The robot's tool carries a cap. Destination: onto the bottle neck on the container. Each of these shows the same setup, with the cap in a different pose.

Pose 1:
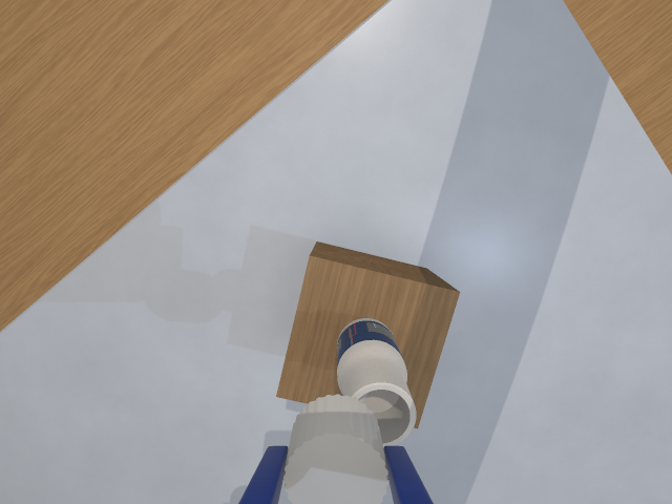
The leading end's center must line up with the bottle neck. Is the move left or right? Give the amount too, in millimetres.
Right, 17 mm
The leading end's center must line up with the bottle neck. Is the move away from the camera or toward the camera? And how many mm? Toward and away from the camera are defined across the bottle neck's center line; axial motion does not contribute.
Toward, 3 mm
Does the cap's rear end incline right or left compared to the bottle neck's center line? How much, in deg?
0 deg
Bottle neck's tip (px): x=380, y=416

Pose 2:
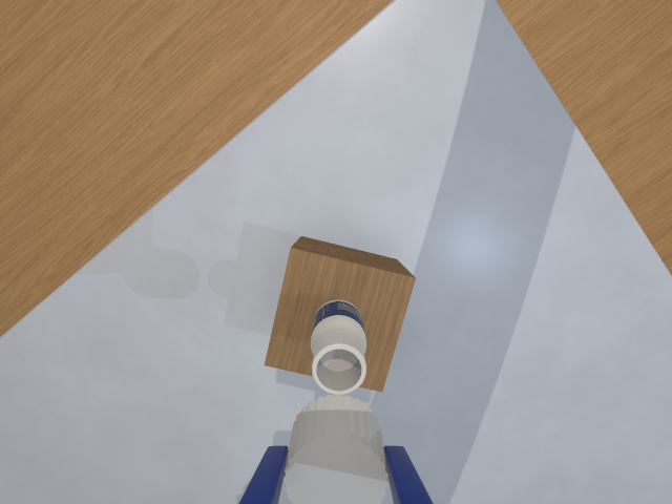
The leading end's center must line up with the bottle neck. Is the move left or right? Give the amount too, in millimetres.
Right, 1 mm
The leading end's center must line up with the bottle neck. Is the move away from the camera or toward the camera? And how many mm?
Toward, 2 mm
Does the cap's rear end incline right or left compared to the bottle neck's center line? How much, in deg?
Left, 1 deg
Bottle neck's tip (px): x=339, y=370

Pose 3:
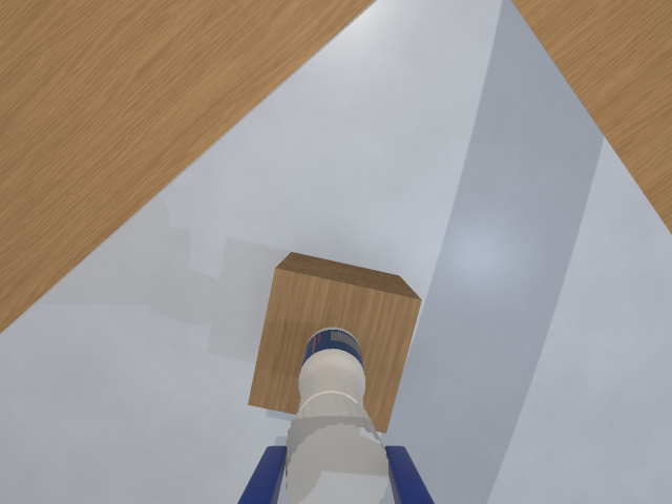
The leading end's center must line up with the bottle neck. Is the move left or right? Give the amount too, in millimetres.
0 mm
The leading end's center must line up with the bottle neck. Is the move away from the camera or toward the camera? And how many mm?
0 mm
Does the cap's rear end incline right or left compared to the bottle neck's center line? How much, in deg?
Right, 8 deg
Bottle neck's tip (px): x=331, y=423

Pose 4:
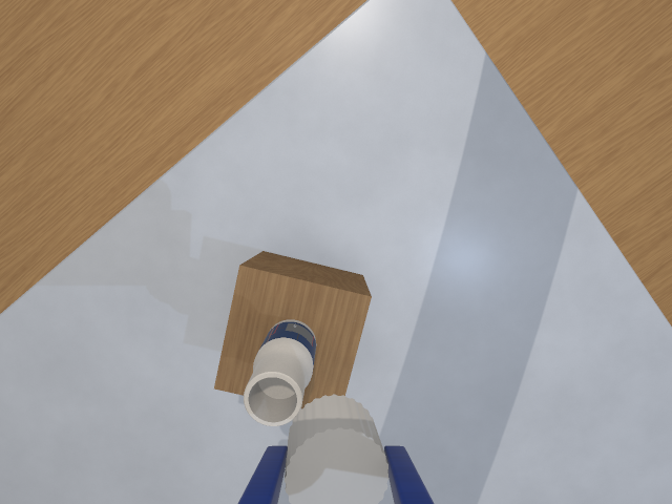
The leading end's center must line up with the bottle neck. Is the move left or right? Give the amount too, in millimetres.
Left, 26 mm
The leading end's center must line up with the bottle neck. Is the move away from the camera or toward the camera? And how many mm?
Away, 8 mm
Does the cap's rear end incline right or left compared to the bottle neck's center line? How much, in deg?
Right, 4 deg
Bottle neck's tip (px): x=272, y=400

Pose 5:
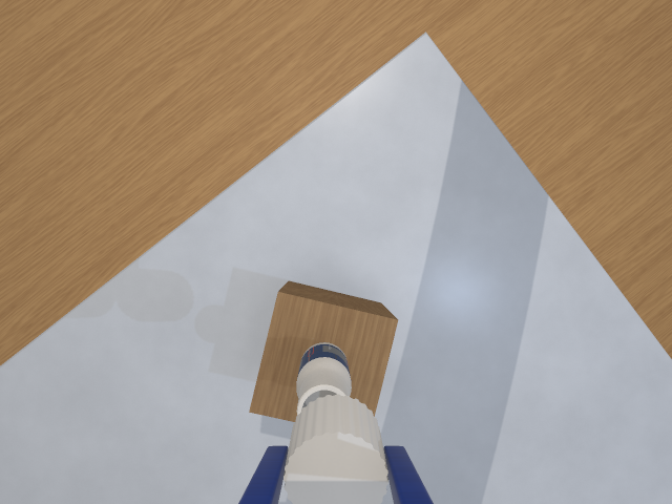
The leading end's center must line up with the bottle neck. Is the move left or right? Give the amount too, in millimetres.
Left, 5 mm
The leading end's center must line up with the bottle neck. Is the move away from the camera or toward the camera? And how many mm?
Away, 13 mm
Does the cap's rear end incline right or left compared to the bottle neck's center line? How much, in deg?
Left, 2 deg
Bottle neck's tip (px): x=324, y=412

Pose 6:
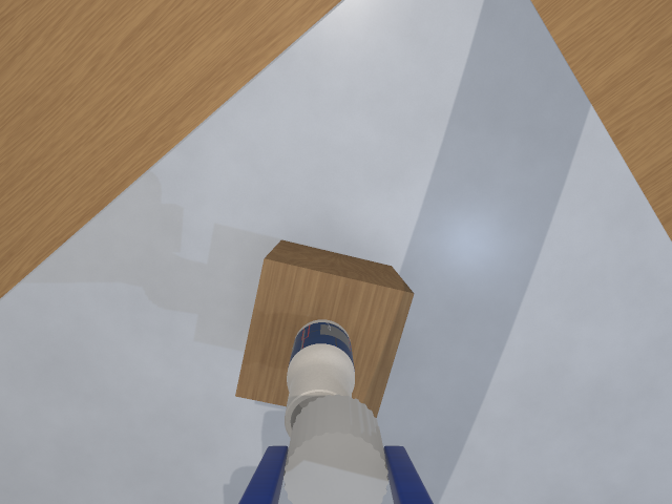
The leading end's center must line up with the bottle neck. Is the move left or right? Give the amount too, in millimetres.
Left, 6 mm
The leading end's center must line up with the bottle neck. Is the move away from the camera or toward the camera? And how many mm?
0 mm
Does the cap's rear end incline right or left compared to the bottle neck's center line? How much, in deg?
Left, 1 deg
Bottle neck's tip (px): x=319, y=422

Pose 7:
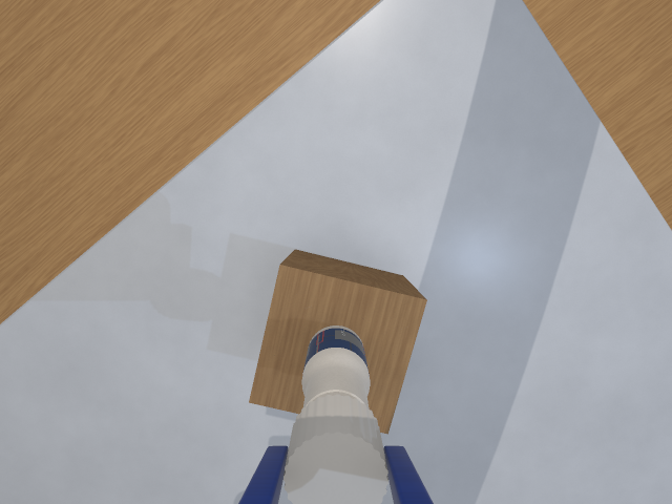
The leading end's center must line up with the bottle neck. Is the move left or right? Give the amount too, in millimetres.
0 mm
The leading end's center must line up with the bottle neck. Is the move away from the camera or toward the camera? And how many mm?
0 mm
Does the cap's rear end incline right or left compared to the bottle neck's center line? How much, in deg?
0 deg
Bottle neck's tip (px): x=336, y=423

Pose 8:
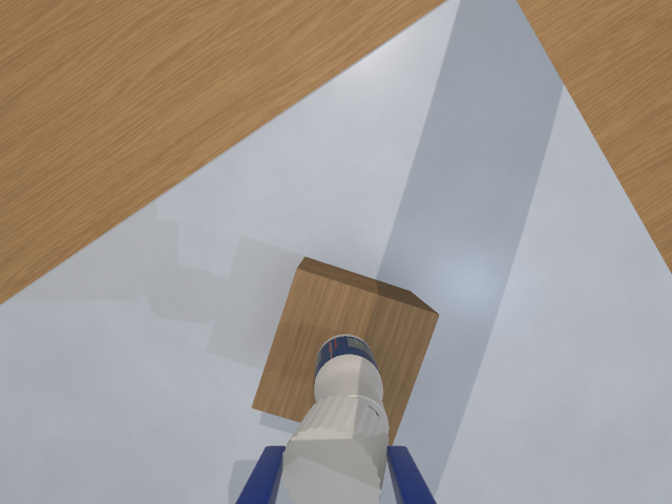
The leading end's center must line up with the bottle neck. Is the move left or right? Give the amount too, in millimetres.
Right, 3 mm
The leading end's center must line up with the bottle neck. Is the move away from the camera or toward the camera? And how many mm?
Away, 1 mm
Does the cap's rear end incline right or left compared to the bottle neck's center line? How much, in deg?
Left, 18 deg
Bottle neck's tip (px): x=353, y=429
